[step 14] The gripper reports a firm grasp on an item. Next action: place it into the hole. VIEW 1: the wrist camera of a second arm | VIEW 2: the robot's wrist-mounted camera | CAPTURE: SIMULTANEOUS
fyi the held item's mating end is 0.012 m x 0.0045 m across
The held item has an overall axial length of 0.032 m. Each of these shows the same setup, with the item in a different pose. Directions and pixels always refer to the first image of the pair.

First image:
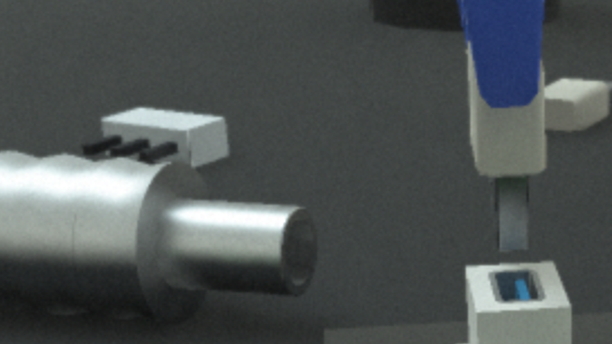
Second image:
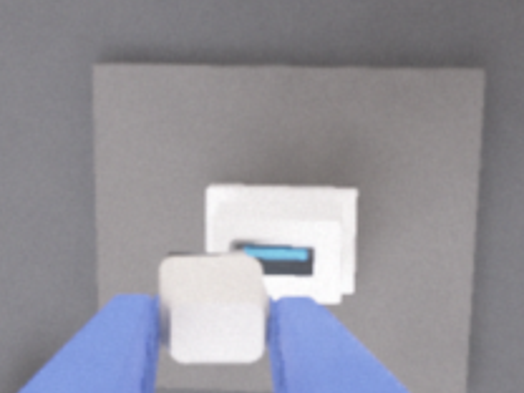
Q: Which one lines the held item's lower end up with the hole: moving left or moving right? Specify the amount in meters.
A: 0.001 m right
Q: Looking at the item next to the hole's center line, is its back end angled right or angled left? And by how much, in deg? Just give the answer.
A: 0.5° right
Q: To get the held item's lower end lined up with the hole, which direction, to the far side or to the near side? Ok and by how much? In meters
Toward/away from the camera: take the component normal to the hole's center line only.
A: 0.010 m to the near side
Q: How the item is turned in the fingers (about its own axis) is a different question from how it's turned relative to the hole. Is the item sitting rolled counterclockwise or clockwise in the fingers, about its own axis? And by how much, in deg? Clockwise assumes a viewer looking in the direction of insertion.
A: 0.2° clockwise

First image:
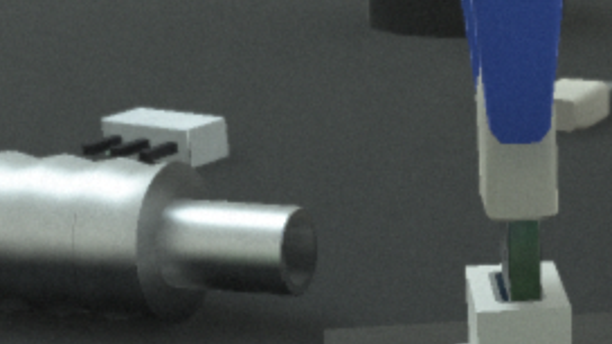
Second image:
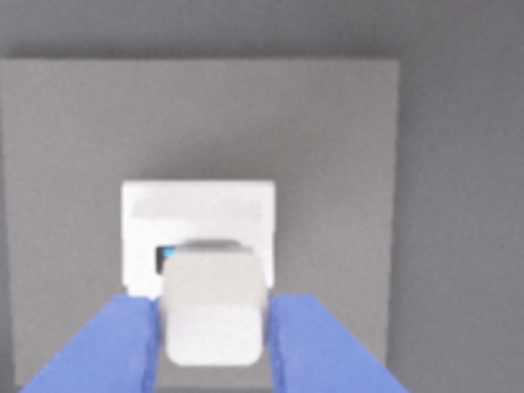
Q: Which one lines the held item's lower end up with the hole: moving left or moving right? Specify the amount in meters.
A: 0.001 m left
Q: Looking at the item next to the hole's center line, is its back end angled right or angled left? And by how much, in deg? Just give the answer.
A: 0.0°
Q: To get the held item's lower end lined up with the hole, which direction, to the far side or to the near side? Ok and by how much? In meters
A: 0.003 m to the far side
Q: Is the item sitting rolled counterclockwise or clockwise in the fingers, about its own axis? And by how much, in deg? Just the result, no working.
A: 0.0°

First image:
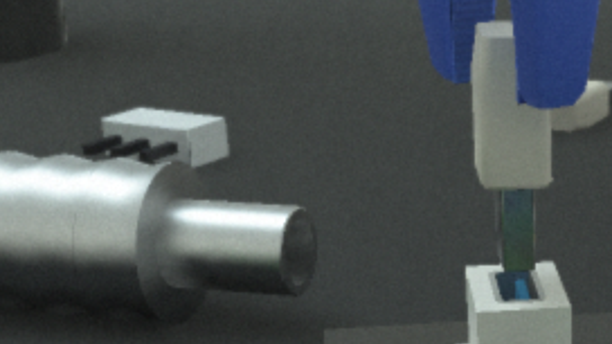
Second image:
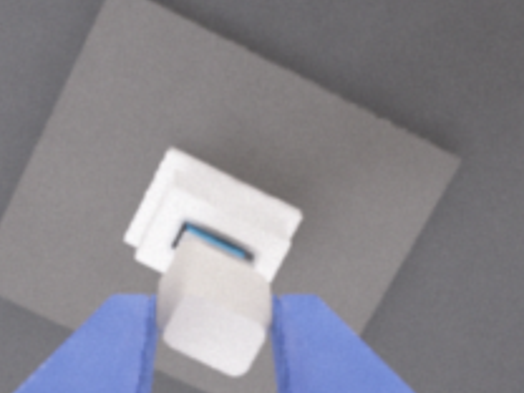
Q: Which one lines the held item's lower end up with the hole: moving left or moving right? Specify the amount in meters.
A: 0.000 m
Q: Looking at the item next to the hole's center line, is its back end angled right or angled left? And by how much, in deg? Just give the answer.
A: 0.3° right
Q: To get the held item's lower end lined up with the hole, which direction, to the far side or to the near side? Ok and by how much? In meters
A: 0.000 m
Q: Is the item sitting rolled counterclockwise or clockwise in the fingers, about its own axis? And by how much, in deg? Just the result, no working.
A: 26.9° clockwise

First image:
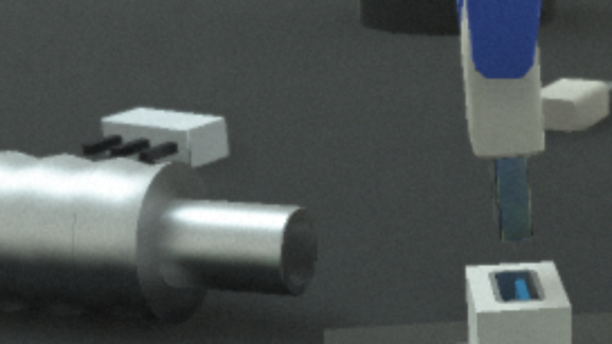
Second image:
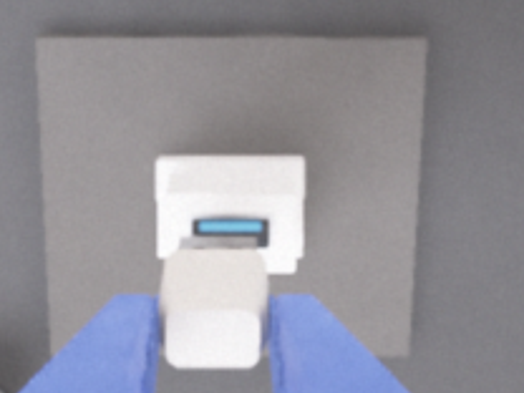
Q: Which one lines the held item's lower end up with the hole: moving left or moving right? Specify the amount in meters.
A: 0.000 m
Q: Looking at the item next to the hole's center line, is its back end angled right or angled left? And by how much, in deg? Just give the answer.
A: 2.2° left
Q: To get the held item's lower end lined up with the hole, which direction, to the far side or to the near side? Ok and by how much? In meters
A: 0.002 m to the near side
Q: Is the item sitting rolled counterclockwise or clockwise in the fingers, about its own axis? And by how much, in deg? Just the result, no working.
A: 0.0°

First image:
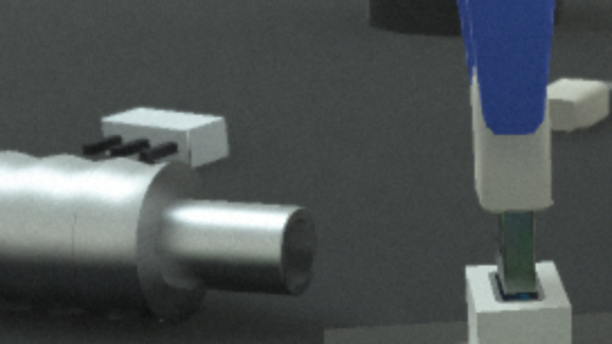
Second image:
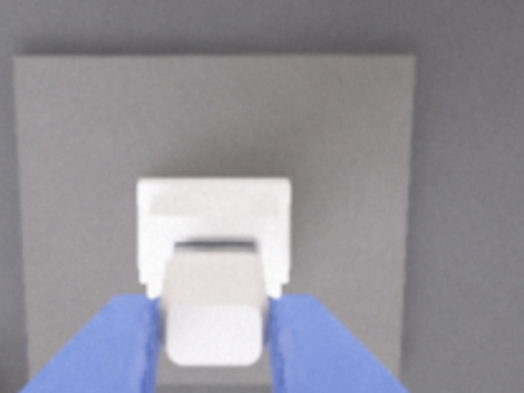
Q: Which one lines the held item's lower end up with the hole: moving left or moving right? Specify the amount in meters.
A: 0.000 m
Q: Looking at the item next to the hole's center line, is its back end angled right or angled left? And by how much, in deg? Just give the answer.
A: 0.0°
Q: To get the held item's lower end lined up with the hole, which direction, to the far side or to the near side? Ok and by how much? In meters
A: 0.000 m
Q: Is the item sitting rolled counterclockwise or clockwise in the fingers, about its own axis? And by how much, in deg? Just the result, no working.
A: 0.0°
